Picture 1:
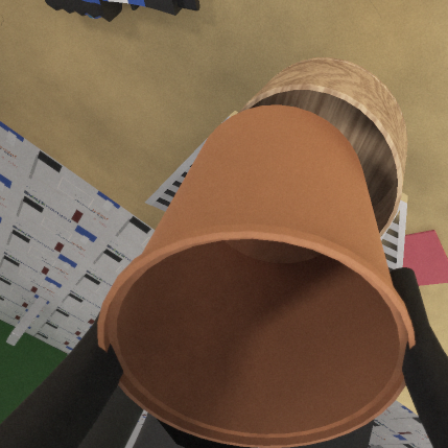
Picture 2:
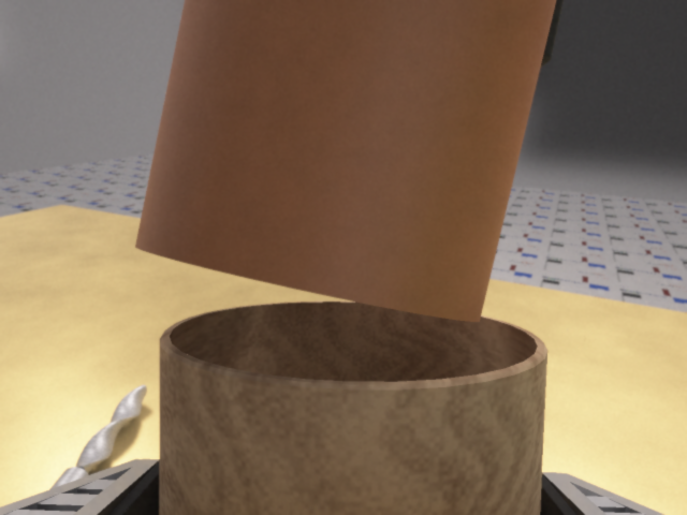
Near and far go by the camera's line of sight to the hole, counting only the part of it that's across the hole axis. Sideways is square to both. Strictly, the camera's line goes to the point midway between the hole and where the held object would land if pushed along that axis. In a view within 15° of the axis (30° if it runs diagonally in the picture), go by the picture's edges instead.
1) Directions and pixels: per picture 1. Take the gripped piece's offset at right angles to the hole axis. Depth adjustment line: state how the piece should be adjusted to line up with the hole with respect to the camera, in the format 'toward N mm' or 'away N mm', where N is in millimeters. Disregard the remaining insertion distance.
toward 3.1 mm
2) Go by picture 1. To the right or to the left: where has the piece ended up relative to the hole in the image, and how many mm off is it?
To the left, 6.1 mm
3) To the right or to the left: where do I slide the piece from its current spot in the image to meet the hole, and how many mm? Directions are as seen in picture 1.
To the right, 6.1 mm
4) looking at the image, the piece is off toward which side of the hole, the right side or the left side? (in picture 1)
the left side
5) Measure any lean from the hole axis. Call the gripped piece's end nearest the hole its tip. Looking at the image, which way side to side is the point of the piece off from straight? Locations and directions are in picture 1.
Left
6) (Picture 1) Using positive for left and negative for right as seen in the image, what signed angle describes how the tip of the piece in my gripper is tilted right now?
11°
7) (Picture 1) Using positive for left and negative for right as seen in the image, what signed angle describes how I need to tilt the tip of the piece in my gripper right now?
-11°
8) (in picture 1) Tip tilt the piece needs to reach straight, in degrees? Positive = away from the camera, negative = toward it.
-6°
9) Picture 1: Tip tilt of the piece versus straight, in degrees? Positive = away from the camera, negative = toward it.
+6°
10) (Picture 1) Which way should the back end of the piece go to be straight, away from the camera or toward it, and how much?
Away from the camera, 6 degrees.
